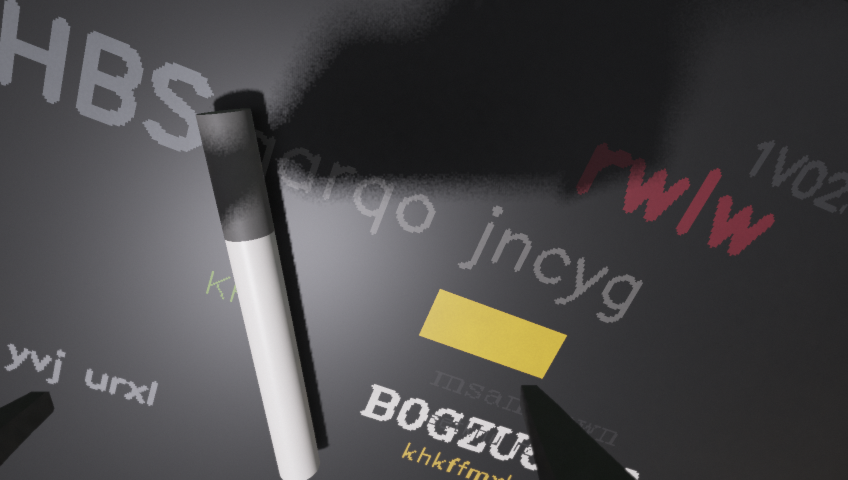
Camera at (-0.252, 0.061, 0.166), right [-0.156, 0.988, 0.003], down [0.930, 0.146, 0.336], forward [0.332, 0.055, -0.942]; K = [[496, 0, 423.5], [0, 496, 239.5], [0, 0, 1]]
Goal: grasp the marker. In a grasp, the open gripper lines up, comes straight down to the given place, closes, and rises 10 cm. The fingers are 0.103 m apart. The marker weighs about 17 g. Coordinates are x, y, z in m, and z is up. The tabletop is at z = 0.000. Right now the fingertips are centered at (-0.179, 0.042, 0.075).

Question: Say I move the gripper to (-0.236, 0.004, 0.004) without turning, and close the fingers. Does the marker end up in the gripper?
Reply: No

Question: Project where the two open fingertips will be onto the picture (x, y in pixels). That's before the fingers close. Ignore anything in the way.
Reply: (71, 88) and (401, 83)

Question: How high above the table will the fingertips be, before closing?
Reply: 0.004 m

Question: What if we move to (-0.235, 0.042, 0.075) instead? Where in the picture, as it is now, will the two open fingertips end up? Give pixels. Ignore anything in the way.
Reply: (23, 149) and (587, 141)
